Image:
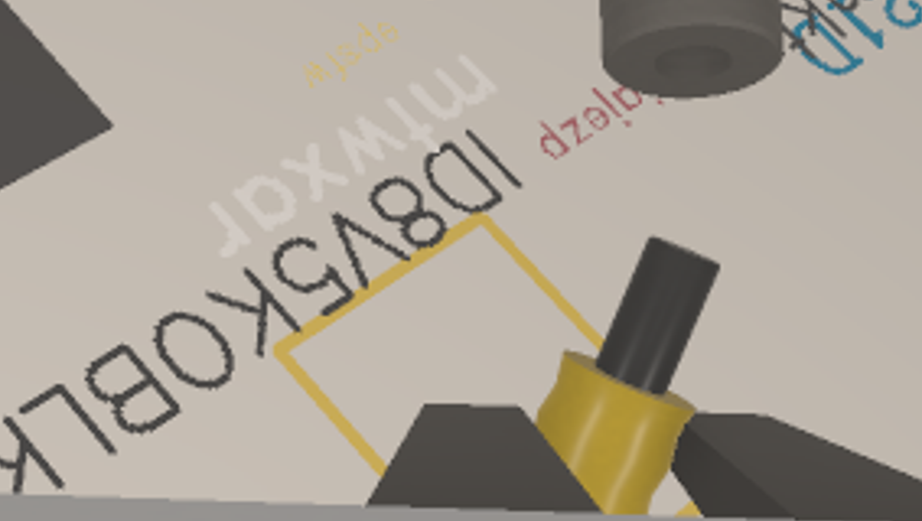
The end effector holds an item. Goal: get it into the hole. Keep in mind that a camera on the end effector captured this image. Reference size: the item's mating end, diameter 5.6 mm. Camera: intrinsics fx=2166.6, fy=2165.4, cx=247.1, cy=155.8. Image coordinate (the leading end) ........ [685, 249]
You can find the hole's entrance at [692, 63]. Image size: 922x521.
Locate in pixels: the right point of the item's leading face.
[721, 265]
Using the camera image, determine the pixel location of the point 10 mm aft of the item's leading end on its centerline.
[631, 374]
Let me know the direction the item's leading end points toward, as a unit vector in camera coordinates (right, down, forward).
[0.38, -0.92, -0.09]
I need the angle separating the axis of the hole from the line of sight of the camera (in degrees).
64°
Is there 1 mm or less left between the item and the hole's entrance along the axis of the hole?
no
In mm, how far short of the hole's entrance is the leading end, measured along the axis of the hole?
13.9 mm
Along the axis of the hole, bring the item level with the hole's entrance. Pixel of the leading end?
[676, 78]
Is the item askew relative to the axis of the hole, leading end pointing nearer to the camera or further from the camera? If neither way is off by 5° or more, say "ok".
nearer
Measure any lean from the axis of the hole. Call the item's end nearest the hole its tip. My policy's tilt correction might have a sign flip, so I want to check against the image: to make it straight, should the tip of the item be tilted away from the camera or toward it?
The tip should be tilted away from the camera.
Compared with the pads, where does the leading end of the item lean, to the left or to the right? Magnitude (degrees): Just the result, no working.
right, 20°
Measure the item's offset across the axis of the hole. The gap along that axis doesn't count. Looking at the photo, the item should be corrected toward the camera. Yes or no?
Yes
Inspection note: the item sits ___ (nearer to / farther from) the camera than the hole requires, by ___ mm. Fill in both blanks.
Farther from, 2.5 mm
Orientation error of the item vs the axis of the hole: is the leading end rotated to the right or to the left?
right
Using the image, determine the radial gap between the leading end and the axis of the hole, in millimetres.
2.9 mm
